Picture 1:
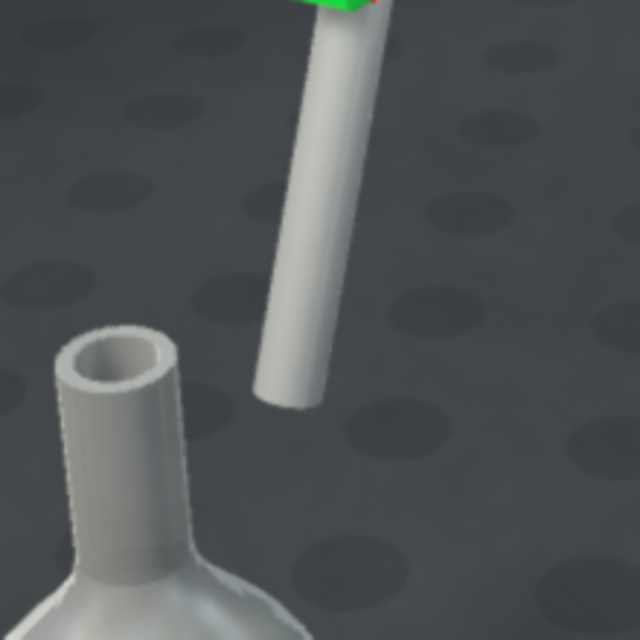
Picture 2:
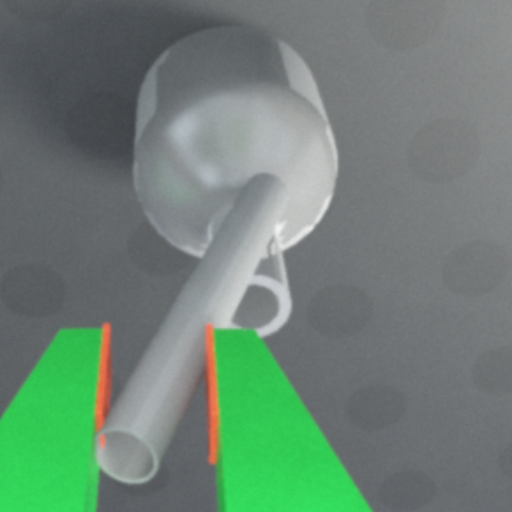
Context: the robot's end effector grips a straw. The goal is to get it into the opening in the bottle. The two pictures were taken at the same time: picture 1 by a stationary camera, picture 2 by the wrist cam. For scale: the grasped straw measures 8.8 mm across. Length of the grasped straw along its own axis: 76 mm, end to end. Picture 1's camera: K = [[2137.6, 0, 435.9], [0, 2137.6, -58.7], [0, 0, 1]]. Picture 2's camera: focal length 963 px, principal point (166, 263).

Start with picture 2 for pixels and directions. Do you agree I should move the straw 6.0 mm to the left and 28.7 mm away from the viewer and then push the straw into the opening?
No. Tilt the straw's rear end 17.7° to the right and 5.6° away from the viewer, pivoting on its tip. Then make that move, and guide it straight in.
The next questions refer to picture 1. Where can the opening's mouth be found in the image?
(115, 358)
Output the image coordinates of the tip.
(287, 394)
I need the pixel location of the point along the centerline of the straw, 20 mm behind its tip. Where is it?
(314, 242)
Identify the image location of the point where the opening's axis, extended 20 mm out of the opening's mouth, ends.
(103, 227)
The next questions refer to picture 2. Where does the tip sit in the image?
(266, 194)
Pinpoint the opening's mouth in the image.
(252, 307)
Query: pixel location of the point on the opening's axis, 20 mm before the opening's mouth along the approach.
(260, 368)
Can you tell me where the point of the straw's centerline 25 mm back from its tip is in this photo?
(231, 258)
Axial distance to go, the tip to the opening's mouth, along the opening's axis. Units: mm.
4.4 mm
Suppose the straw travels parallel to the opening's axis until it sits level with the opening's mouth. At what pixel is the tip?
(264, 183)
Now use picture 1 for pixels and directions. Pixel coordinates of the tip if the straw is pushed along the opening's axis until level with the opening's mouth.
(289, 424)
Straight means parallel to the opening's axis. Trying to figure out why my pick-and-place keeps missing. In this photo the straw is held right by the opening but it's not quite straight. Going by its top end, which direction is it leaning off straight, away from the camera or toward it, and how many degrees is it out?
Away from the camera, 12.8°
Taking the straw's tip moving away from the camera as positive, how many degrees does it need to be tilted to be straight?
12.8°
